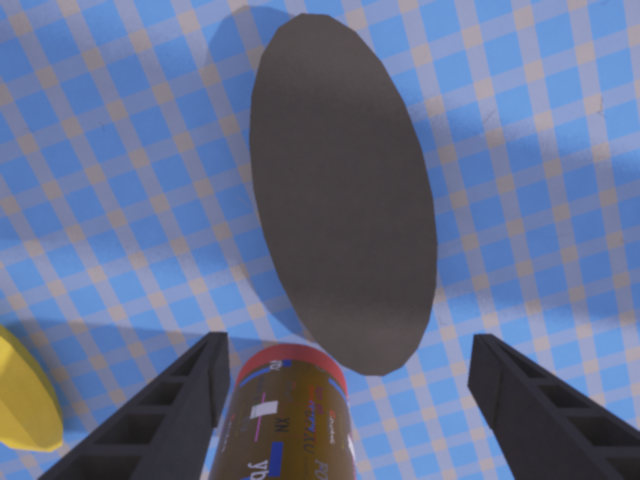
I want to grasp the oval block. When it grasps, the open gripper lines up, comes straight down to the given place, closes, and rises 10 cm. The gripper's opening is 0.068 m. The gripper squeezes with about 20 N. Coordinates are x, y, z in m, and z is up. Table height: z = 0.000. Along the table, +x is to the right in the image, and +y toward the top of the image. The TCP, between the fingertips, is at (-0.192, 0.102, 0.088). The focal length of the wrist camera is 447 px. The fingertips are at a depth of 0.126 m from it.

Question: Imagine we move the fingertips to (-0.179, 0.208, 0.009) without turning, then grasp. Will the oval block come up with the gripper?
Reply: No

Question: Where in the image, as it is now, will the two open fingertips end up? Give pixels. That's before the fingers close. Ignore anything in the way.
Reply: (286, 2) and (464, 5)

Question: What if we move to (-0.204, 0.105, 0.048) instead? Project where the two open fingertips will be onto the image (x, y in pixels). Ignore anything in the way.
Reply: (216, 292) and (402, 293)

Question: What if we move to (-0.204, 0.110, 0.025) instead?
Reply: (229, 258) and (394, 259)
